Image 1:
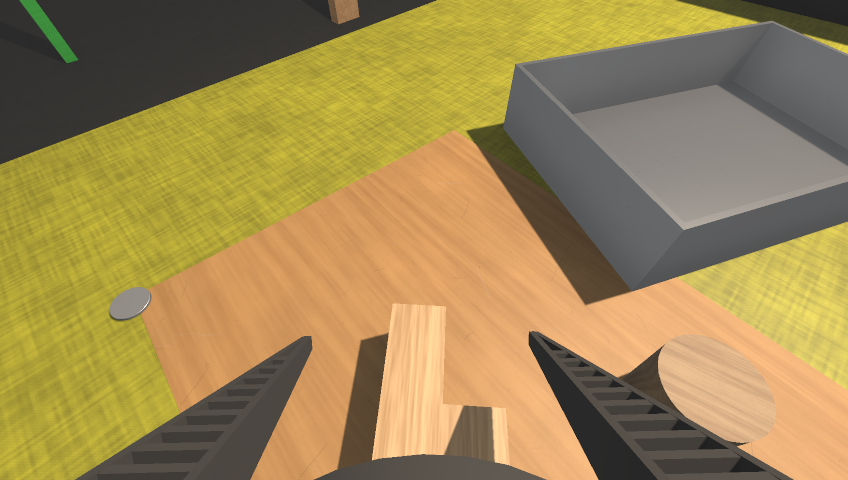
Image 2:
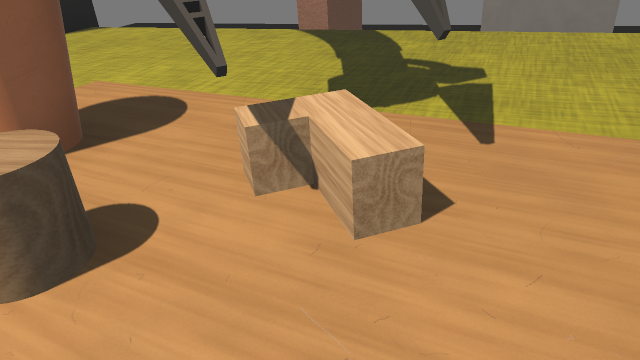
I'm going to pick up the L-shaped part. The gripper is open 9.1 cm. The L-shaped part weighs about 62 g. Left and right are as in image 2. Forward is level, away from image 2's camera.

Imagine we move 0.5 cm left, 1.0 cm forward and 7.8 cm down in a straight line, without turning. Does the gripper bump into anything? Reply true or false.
true
